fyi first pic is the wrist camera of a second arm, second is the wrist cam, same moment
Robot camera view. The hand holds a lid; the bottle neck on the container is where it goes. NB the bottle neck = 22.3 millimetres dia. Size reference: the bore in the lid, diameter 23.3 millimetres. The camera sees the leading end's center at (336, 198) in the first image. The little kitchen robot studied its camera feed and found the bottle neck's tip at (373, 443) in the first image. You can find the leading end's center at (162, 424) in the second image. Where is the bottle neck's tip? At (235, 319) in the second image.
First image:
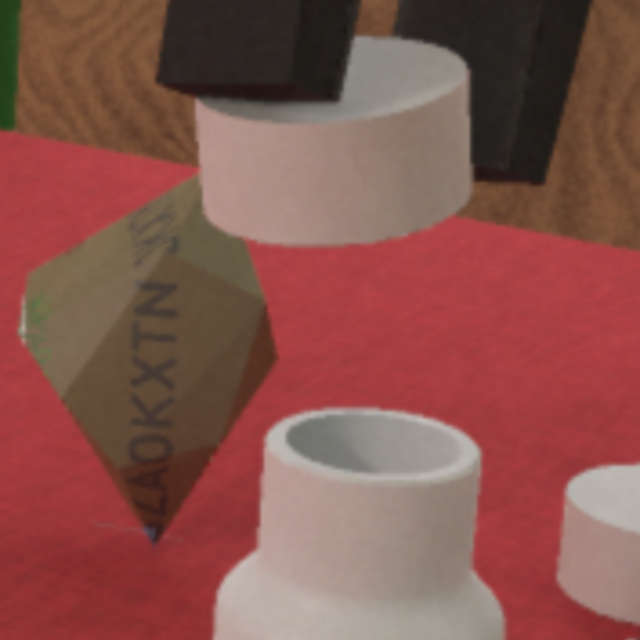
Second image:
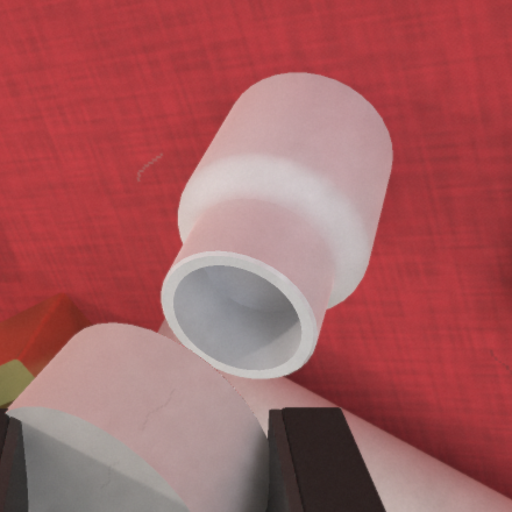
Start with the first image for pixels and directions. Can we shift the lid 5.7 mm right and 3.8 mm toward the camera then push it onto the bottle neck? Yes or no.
No. Swing the lid's tail end 7° right and 6° away from the camera, pivoting on its leading end. Then make that move, and push it straight on.
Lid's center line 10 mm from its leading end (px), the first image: (330, 106)
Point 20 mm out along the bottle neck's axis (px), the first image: (388, 258)
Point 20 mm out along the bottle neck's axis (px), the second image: (187, 435)
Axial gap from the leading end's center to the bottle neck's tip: 24.8 mm
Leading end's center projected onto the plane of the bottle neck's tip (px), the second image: (227, 279)
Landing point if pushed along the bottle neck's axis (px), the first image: (319, 426)

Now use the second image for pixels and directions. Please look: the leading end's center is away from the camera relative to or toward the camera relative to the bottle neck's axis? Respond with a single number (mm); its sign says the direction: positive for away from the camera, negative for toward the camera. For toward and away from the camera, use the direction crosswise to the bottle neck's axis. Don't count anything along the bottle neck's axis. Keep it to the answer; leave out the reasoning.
-6.1

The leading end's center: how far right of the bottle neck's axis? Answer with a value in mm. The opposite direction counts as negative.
-3.1
